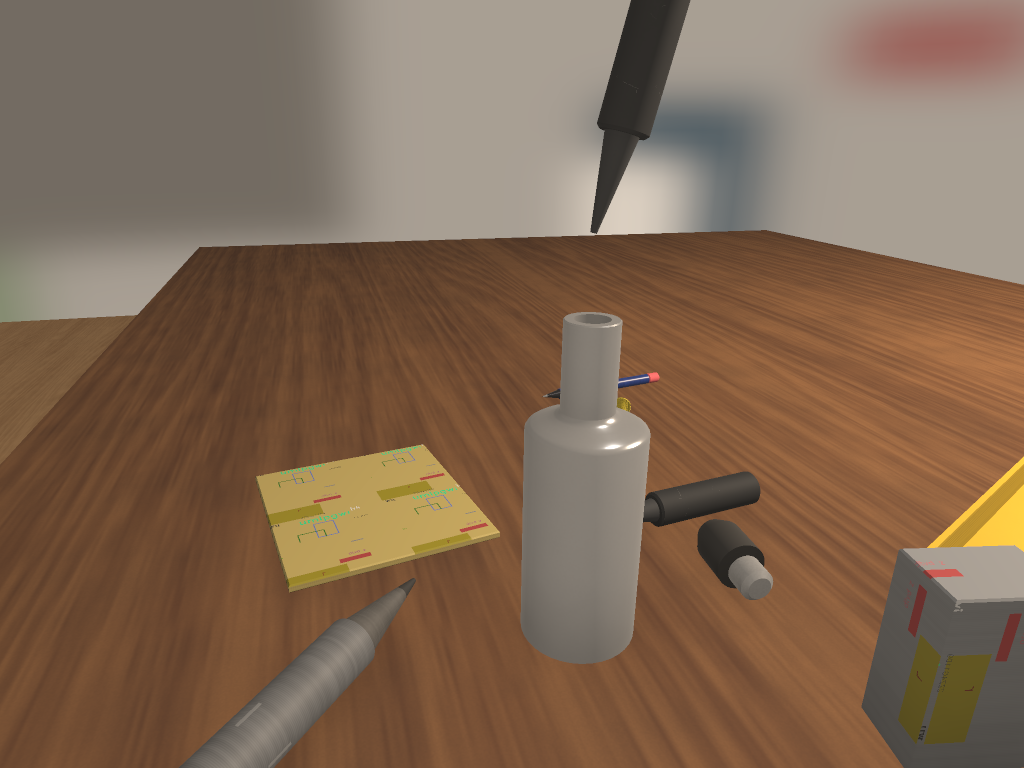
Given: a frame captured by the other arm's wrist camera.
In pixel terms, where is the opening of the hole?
[592, 318]
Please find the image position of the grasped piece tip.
[593, 232]
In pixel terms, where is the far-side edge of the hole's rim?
[592, 314]
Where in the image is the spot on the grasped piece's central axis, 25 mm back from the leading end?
[617, 150]
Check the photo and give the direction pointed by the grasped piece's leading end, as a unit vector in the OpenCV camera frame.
[-0.25, 0.93, 0.27]
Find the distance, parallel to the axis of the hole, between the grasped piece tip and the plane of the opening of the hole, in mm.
26.0 mm
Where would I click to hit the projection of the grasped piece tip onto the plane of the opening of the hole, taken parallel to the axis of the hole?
[589, 315]
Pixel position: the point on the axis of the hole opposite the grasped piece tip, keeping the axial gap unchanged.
[597, 235]
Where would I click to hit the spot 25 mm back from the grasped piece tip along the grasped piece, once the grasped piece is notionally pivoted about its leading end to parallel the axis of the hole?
[597, 147]
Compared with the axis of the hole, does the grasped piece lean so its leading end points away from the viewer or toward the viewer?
Toward
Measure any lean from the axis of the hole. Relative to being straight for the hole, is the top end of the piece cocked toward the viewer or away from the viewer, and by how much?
Away from the viewer, 5°
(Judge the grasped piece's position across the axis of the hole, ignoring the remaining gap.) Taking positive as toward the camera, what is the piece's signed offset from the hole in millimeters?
-4.7 mm
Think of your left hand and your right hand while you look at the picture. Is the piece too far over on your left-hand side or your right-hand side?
It's too far over on the left-hand side.
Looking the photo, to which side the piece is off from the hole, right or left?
Left
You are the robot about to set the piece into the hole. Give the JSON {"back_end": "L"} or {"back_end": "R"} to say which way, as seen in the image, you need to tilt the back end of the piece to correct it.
{"back_end": "L"}
